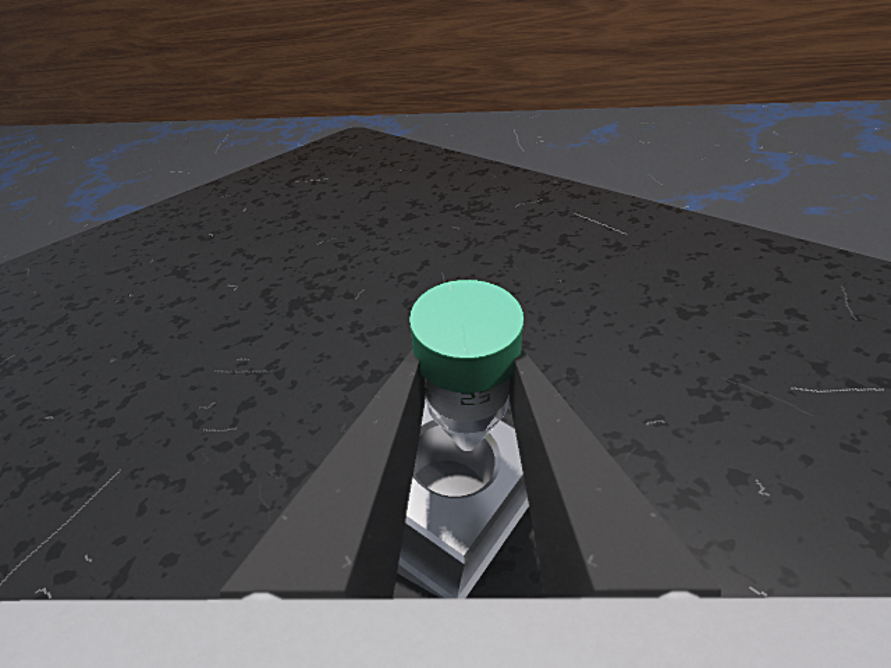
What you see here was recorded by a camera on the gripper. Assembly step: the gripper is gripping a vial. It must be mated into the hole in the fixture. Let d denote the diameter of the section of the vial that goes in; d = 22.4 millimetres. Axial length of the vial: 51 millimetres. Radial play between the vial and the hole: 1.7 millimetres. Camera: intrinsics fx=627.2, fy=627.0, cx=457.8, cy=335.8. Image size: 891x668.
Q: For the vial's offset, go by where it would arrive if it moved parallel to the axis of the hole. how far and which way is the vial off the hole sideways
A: 3.6 mm right

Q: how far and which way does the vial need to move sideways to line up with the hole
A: 3.6 mm left

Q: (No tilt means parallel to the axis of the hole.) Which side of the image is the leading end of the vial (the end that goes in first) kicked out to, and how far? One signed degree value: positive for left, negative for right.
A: -6°

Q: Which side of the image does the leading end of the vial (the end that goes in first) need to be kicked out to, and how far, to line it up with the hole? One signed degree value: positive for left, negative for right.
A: 6°
